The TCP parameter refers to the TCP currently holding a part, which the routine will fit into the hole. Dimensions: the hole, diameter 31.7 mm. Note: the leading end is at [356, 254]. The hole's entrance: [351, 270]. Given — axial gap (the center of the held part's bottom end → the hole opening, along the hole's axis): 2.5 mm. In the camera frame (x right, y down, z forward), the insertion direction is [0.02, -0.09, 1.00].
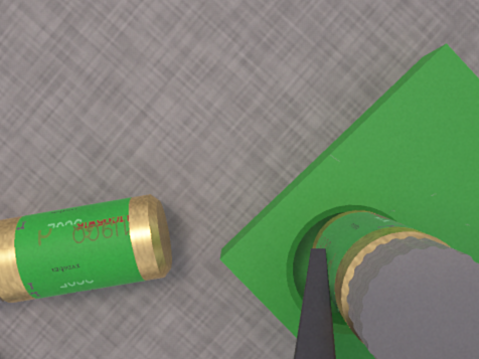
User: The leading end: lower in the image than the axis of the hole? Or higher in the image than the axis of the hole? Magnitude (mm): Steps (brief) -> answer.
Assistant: Leading end at [356, 254], hole at [351, 270]
Gap along the axis ≈ 2.5 mm
Pushed straight in, it lands at [354, 253]
Its miss has a component of 17.3 px up in the image
Scale that way ≈ 3.65 px/mm
Offset = 17.3 / 3.65 = 4.7 mm
=> 4.7 mm higher

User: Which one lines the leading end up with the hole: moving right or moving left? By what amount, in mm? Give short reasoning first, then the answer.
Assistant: Leading end at [356, 254], hole at [351, 270]
Gap along the axis ≈ 2.5 mm
Pushed straight in, it lands at [354, 253]
Its miss has a component of 1.8 px right
Scale that way ≈ 3.71 px/mm
Offset = 1.8 / 3.71 = 0.5 mm
=> 0.5 mm left

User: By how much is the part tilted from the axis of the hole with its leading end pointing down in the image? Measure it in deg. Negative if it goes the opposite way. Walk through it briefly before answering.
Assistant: Leading end at [356, 254]
50 mm back along its center line: [412, 300]
If it were straight, that would be at [415, 299]
The difference has a component of 1.1 px down in the image
At about 5.49 px/mm, that's 1.1 / 5.49 = 0.2 mm
Its back end leans asin(0.2 / 50) = 0° that way
=> 0

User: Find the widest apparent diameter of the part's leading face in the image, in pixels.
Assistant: 76

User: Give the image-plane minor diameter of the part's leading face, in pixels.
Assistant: 73

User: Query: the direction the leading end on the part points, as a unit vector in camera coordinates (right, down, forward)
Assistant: [0.03, -0.10, 0.99]

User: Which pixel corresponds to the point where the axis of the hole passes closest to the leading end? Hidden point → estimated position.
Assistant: [353, 272]
